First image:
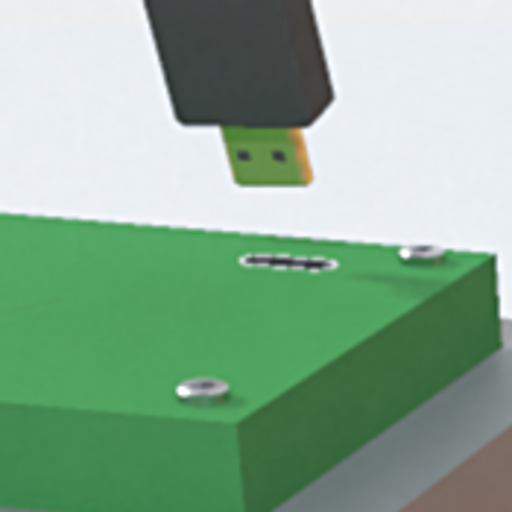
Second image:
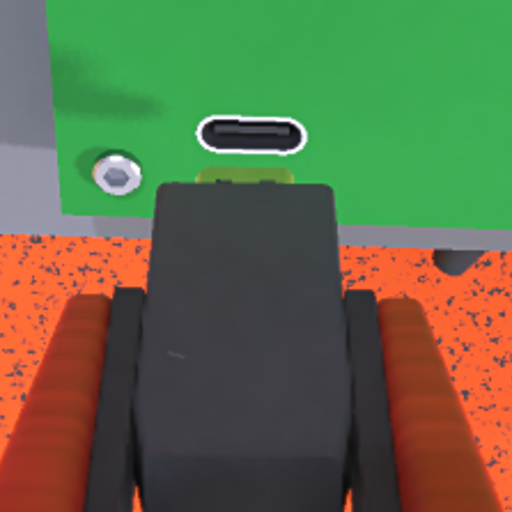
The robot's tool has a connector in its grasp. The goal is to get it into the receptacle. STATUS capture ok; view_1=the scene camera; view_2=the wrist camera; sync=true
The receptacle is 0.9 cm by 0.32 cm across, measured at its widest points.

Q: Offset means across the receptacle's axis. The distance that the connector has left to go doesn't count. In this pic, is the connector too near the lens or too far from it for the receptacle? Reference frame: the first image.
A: Too near
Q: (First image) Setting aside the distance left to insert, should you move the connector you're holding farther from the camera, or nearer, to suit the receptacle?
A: Farther
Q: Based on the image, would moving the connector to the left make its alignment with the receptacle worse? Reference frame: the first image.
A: Yes
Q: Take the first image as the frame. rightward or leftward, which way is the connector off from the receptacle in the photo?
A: leftward
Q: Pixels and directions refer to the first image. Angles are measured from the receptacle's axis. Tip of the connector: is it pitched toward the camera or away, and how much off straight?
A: Away, 10°
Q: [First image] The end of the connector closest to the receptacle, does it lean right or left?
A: It leans right.
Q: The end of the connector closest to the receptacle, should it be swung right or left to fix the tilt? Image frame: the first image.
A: It should be swung left.
